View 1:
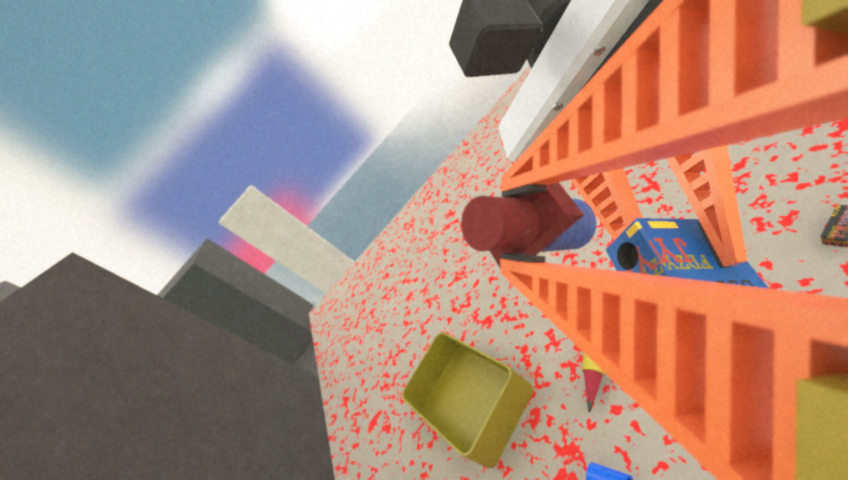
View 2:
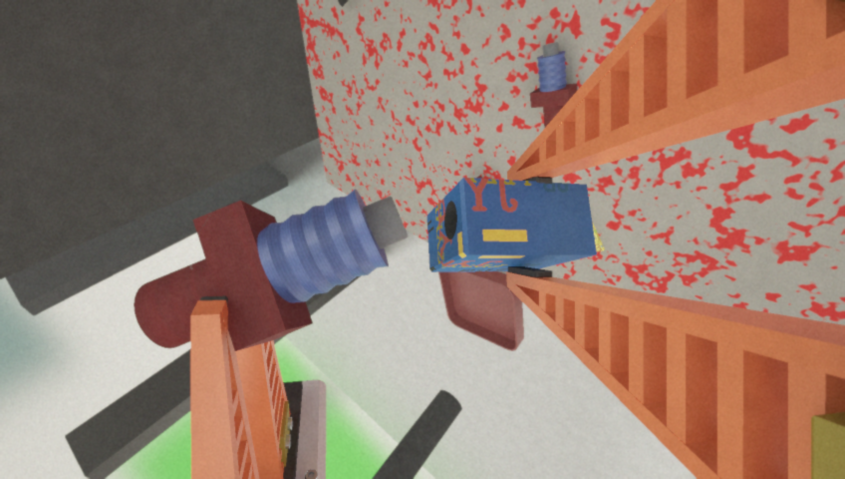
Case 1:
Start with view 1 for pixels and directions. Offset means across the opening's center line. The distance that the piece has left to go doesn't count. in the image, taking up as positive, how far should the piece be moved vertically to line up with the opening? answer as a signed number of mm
-12.4 mm
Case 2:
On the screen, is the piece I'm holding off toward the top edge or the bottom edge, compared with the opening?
top
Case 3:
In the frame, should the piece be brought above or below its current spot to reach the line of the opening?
Below
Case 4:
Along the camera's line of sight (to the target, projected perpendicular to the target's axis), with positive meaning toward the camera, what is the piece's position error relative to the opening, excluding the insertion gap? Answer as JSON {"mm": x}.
{"mm": -5.5}
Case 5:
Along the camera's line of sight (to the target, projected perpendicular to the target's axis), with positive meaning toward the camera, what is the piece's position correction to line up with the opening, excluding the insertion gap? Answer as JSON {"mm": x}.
{"mm": 5.5}
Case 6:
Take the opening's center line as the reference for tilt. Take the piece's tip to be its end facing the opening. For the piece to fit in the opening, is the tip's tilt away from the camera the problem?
Yes
